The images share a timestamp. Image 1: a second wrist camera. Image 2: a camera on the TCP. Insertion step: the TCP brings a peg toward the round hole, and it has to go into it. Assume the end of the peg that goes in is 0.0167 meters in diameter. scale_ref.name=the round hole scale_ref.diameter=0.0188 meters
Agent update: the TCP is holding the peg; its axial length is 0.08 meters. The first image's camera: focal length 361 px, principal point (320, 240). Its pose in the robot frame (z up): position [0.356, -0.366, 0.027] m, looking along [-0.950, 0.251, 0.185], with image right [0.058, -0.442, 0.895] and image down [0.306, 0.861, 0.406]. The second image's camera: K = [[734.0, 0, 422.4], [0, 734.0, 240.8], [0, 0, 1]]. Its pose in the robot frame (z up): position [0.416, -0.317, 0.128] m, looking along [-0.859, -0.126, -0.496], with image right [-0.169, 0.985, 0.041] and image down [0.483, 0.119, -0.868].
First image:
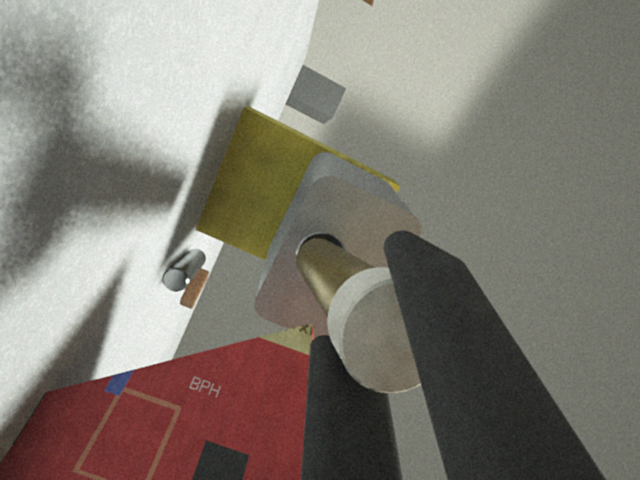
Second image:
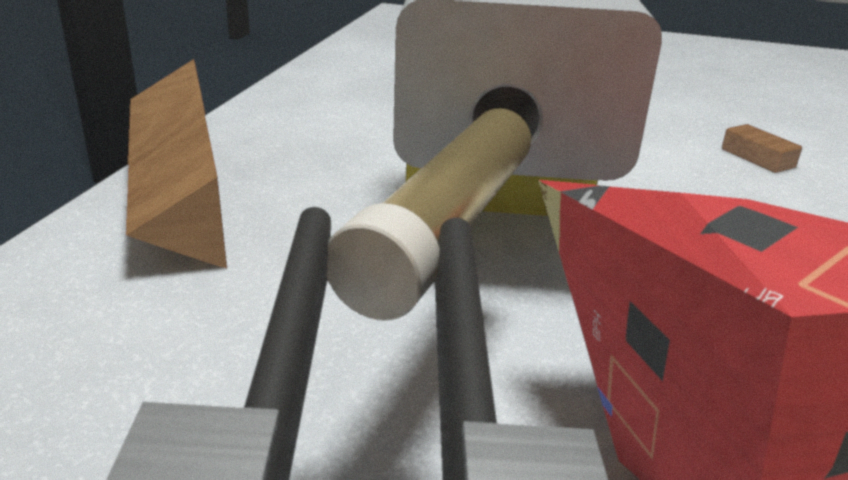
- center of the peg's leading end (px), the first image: (317, 260)
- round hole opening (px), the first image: (321, 255)
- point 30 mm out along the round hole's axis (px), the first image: (323, 294)
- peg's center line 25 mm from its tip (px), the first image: (331, 272)
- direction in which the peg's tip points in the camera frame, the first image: [-0.17, -0.11, 0.98]
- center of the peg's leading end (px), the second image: (501, 138)
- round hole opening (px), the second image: (505, 120)
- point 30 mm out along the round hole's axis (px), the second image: (508, 162)
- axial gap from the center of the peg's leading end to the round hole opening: 8.3 mm
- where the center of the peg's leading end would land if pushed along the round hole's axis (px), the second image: (501, 127)
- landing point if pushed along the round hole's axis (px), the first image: (317, 251)
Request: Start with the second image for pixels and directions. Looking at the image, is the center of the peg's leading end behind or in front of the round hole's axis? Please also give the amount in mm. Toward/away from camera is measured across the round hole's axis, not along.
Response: 2.2 mm behind
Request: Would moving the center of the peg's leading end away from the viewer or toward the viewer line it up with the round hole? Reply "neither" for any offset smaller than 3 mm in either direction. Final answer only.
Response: neither
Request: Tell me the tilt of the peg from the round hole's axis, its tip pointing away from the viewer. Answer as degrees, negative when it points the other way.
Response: 4
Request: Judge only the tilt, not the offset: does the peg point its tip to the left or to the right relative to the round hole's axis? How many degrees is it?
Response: 18° right
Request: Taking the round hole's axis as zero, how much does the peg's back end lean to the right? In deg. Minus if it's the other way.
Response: -18
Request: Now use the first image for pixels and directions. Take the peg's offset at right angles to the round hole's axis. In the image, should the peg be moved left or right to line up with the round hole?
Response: Right
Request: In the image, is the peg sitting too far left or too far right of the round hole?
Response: Left
